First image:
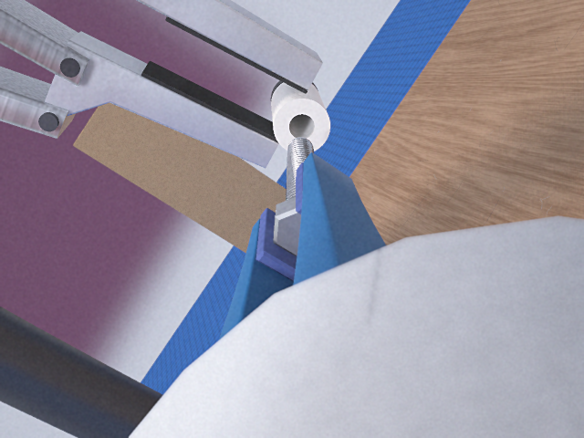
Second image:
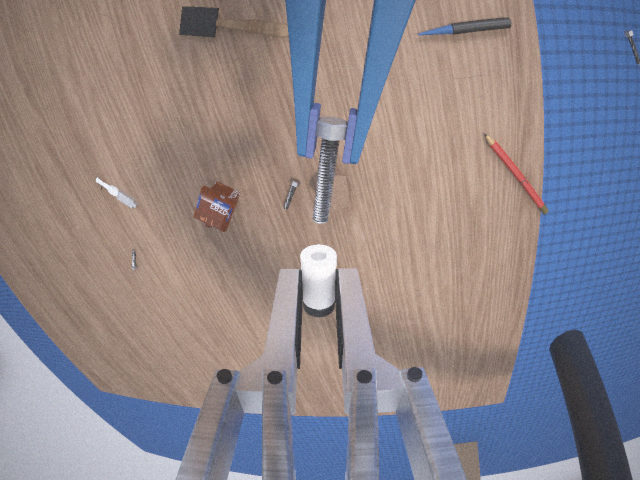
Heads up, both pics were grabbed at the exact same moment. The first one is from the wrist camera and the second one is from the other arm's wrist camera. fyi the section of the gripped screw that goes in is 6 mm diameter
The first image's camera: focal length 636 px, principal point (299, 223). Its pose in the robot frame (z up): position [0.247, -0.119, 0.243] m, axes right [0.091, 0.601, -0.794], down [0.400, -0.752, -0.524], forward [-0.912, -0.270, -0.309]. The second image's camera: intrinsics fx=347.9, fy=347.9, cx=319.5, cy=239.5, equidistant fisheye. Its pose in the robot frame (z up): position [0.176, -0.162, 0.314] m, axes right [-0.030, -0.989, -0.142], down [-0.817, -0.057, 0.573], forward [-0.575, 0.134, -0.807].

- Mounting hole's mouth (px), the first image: (301, 126)
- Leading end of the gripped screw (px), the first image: (300, 148)
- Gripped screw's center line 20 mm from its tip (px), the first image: (300, 188)
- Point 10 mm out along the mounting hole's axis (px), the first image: (304, 138)
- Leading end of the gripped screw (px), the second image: (320, 219)
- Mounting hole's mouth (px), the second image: (318, 255)
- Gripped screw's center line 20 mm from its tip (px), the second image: (326, 170)
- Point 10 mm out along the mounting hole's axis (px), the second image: (318, 234)
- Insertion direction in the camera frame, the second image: [0.01, 0.81, 0.59]
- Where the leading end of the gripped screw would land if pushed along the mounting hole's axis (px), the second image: (320, 257)
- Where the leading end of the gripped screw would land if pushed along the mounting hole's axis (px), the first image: (295, 127)
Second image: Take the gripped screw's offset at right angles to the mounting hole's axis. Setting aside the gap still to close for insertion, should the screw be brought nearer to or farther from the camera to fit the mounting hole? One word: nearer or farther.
farther
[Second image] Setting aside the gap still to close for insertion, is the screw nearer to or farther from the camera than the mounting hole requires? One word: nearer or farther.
nearer
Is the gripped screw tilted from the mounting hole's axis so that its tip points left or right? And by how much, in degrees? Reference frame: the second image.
7° left
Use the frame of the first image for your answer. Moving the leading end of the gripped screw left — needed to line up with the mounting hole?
No
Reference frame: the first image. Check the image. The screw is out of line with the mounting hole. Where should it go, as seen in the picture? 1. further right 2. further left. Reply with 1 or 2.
1
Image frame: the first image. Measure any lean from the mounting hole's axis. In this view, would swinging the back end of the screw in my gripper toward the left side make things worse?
Yes
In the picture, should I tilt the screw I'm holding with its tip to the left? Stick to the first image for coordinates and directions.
Yes
